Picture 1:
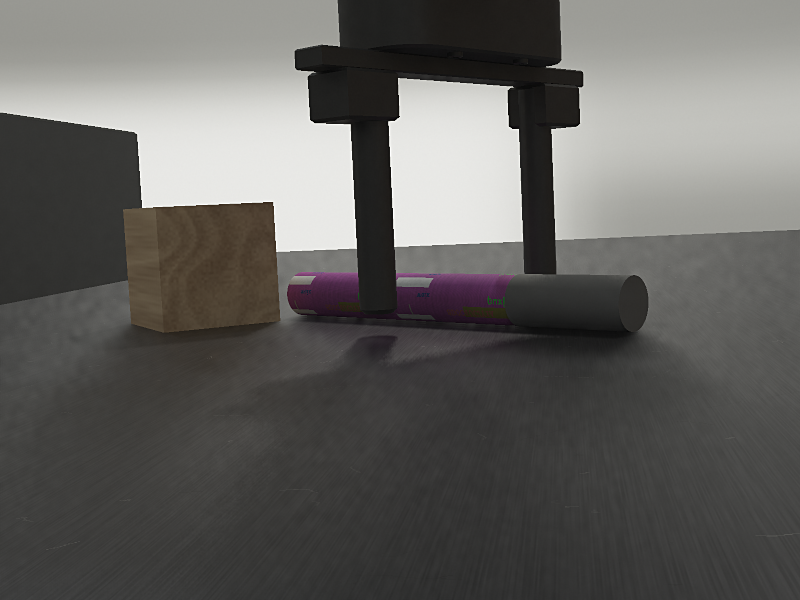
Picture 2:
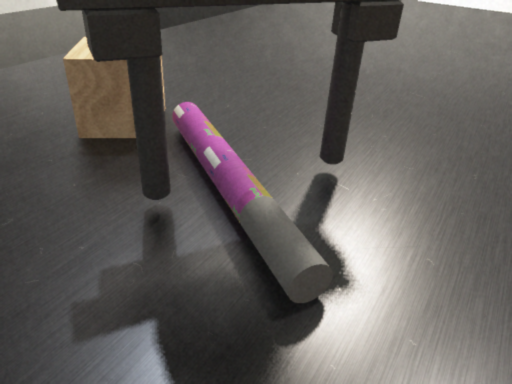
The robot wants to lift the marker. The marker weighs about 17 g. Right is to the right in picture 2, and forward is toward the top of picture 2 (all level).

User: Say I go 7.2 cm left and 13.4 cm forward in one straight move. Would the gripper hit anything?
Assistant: Yes
